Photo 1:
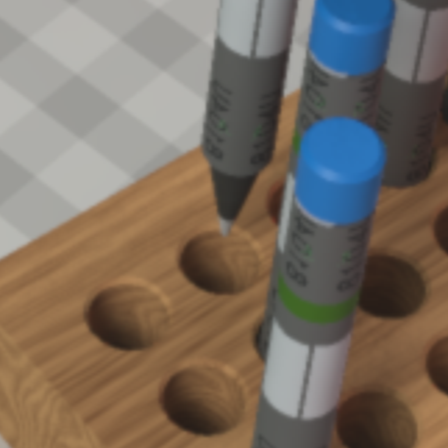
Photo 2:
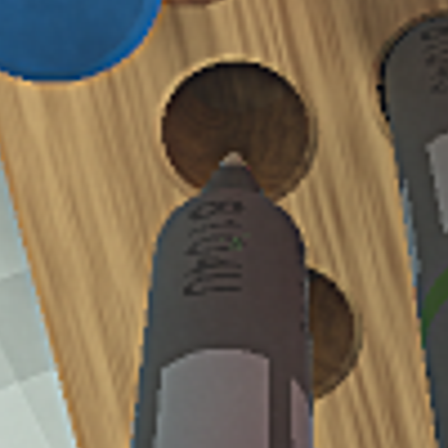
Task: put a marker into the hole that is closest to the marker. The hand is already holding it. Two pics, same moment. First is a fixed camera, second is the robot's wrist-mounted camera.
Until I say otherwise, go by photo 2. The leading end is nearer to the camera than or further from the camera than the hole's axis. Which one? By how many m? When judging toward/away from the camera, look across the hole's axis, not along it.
nearer, 0.0002 m
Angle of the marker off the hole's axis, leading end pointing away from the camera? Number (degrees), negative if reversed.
0
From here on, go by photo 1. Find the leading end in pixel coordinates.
(225, 233)
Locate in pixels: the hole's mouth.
(220, 258)
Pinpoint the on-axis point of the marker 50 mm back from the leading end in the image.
(252, 47)
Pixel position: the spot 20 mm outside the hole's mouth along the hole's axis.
(230, 188)
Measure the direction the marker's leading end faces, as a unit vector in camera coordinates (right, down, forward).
[-0.04, 0.76, 0.65]
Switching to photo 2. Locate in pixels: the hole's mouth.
(235, 134)
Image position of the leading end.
(234, 159)
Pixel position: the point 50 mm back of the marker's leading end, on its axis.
(224, 401)
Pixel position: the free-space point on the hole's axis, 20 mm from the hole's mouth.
(232, 212)
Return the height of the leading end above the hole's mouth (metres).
0.0073 m
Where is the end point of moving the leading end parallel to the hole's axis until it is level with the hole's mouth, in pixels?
(235, 132)
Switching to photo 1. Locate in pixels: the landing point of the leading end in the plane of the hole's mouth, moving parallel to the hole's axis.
(221, 258)
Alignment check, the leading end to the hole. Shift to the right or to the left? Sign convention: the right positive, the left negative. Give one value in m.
-0.0001
